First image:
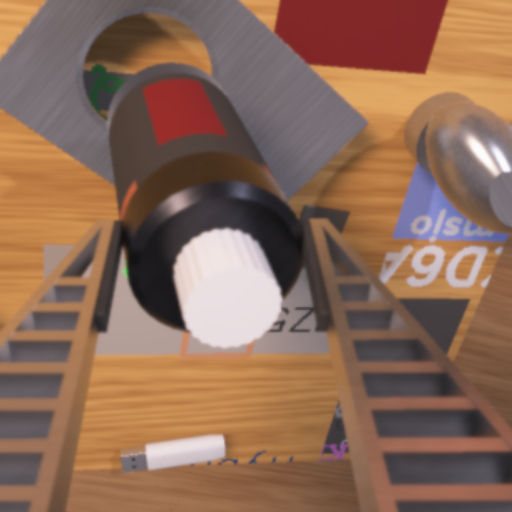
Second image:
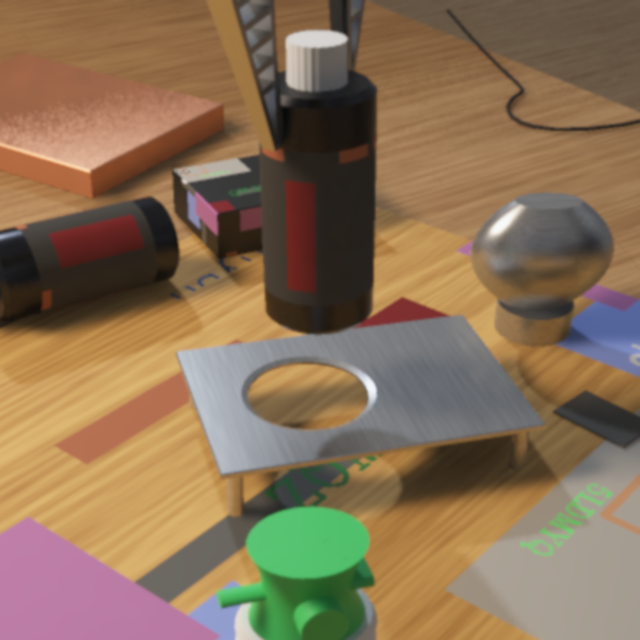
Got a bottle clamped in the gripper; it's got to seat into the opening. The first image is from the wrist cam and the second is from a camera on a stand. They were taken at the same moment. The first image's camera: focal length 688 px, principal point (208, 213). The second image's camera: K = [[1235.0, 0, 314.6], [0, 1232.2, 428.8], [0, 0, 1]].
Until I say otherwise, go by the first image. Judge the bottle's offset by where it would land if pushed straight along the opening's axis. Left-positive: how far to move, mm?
3.1 mm
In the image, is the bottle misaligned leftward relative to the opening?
No
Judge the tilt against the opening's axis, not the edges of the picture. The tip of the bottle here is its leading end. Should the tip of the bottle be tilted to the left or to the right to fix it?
The tip should be tilted to the right.
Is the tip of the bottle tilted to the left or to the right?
The tip is tilted to the left.
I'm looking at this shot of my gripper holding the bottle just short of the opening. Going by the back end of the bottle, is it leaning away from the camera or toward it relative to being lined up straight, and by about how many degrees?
Toward the camera, 2°
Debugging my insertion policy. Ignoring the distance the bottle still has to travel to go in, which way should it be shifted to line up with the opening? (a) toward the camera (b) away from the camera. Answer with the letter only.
a
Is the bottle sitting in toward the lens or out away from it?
out
